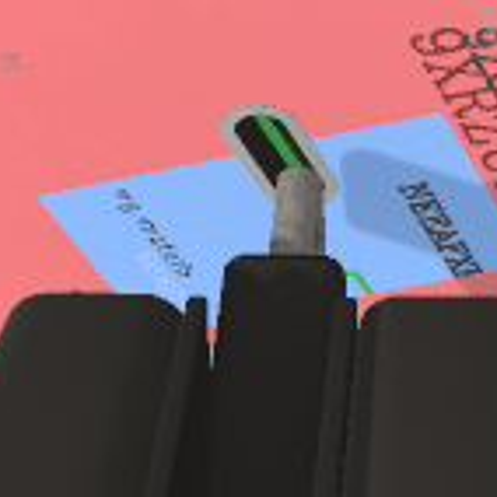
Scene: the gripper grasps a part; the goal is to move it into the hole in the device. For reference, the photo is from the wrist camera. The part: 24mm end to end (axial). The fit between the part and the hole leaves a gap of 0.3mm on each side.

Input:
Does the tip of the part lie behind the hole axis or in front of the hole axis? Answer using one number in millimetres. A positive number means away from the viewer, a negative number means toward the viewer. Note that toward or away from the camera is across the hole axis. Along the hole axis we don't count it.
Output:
1.2
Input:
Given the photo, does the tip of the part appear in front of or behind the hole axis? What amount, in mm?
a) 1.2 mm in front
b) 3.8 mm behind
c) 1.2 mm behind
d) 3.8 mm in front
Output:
c
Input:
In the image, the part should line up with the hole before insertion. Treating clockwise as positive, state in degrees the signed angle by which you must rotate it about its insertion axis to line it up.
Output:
-19.4°
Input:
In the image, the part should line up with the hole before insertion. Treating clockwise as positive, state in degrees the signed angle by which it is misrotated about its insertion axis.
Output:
+19.4°
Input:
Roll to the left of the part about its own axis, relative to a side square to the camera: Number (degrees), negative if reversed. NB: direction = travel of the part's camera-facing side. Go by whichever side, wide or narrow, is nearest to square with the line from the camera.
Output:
6.6
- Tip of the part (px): (302, 206)
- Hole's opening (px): (280, 157)
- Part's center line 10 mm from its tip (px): (285, 366)
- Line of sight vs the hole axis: 55.6 deg
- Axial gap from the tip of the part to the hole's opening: 2.3 mm
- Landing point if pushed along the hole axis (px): (305, 172)
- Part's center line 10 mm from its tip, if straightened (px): (289, 366)
